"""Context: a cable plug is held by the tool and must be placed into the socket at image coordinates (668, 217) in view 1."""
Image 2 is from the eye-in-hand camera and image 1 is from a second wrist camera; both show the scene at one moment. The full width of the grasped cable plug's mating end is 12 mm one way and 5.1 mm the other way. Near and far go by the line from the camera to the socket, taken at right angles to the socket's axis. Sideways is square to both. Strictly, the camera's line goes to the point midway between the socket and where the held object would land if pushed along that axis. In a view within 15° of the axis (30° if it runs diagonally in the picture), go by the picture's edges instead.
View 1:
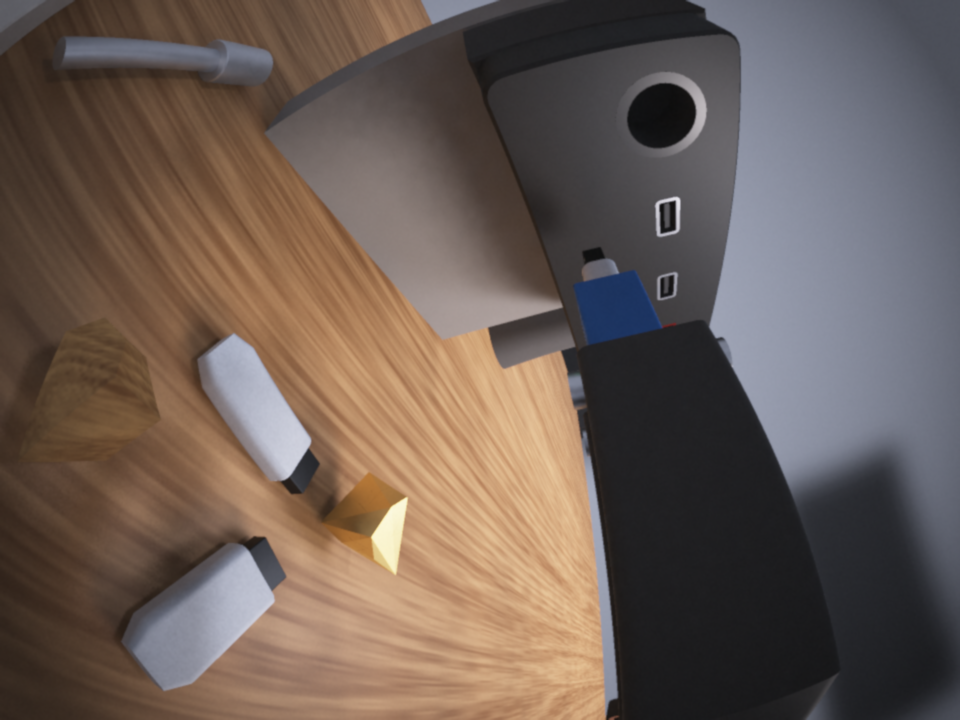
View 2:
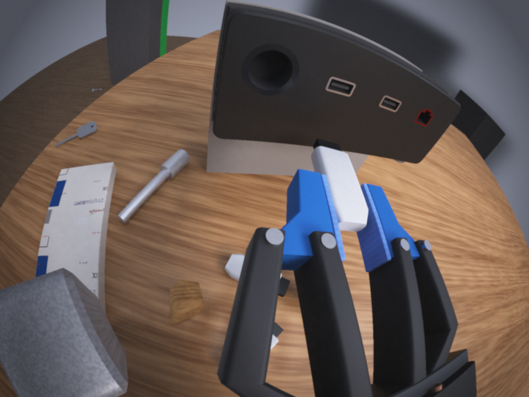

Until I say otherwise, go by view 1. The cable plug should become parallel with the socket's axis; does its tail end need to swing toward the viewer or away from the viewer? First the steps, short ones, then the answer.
If it were straight, the cable plug would be seen about 50° from end-on
It's seen about 42° from end-on
Its tail end leans 50 - 42 = 8° toward the viewer, so its leading end points away from the viewer
Answer: away
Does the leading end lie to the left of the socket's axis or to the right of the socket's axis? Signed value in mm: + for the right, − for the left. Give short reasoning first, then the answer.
Leading end at (594, 265), socket at (668, 217)
Gap along the axis ≈ 12.4 mm
Pushed straight in, it lands at (583, 234)
Its miss has a component of 84.0 px to the left
Scale that way ≈ 3.42 px/mm
Offset = 84.0 / 3.42 = 24.6 mm
Answer: -24.6
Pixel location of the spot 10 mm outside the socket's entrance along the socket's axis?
(681, 241)
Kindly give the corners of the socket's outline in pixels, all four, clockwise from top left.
(658, 203), (676, 199), (676, 230), (659, 234)
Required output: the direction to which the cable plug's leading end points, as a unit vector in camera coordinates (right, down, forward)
[-0.02, -0.80, 0.61]
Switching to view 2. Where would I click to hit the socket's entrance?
(341, 86)
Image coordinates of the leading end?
(325, 145)
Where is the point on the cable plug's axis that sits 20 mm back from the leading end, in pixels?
(336, 176)
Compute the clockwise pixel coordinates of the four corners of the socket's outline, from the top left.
(331, 78), (354, 85), (349, 94), (327, 88)
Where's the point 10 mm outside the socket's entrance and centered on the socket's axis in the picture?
(350, 97)
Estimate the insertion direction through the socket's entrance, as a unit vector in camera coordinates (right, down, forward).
[-0.15, -0.80, 0.57]
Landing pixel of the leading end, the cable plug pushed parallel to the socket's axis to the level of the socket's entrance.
(317, 129)
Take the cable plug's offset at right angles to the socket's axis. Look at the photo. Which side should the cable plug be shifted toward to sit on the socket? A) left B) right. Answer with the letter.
B
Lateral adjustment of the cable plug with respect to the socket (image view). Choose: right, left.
Right
